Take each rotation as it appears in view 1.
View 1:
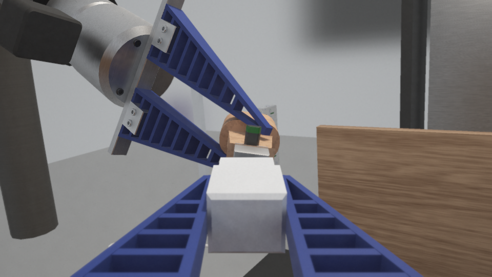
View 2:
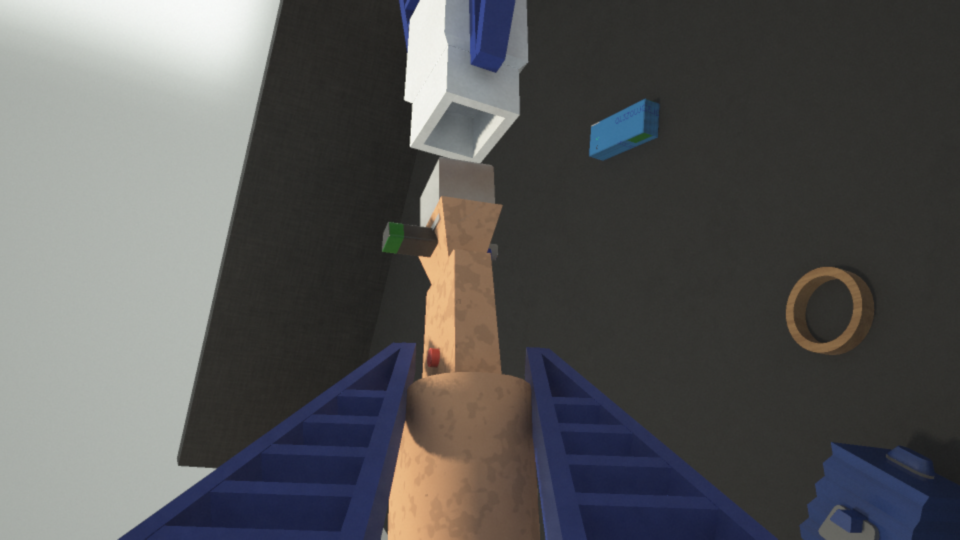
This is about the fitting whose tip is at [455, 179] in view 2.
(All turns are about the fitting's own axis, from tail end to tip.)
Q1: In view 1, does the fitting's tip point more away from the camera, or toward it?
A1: toward

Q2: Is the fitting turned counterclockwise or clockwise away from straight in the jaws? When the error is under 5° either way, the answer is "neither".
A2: counterclockwise
